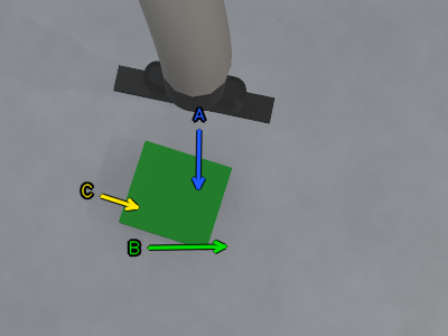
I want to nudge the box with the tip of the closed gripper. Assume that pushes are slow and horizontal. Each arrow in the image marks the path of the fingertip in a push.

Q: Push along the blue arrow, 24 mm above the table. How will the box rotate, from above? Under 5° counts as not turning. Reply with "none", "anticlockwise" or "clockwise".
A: clockwise
